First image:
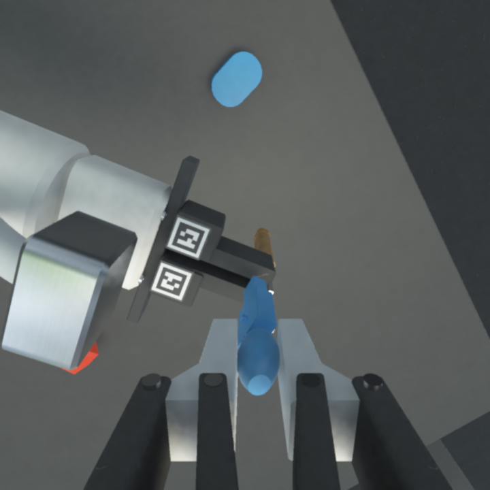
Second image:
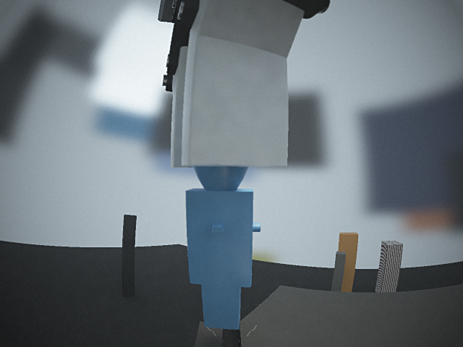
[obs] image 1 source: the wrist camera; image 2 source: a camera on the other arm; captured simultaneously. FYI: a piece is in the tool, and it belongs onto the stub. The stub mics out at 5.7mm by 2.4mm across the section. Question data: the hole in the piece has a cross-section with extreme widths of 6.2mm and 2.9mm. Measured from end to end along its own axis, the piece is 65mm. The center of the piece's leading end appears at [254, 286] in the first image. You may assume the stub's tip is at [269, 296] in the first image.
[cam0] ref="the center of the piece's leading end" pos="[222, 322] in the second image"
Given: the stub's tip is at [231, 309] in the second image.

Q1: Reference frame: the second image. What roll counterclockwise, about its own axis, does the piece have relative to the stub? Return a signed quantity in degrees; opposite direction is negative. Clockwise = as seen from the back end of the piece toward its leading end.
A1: -5
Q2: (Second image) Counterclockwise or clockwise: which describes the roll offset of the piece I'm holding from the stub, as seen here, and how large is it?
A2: Clockwise, 5°.
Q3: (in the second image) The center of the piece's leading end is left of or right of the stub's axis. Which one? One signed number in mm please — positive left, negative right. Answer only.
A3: 2.8
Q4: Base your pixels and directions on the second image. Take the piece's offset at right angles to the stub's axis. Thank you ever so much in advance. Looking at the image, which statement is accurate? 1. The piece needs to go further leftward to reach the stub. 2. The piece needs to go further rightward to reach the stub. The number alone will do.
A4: 2
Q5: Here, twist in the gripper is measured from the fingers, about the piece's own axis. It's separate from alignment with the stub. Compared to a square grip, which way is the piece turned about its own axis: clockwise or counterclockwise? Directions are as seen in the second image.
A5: Clockwise
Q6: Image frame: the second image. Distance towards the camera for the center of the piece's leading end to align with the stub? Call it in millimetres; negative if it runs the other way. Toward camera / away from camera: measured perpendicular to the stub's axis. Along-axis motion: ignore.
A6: -8.6
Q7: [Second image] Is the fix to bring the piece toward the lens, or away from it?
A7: Away from the lens, 8.6 mm.
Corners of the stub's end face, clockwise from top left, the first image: [269, 290], [273, 292], [268, 302], [264, 300]
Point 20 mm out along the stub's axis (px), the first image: [271, 318]
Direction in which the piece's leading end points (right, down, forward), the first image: [0.00, -0.33, 0.94]
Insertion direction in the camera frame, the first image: [0.00, -0.33, 0.94]
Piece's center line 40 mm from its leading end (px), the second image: [220, 192]
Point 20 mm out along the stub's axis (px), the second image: [231, 259]
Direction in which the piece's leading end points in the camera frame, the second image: [0.00, 1.00, 0.01]
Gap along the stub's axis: 1.6 mm
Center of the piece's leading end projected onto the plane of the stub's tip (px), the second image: [222, 325]
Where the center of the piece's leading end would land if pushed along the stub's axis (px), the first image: [254, 285]
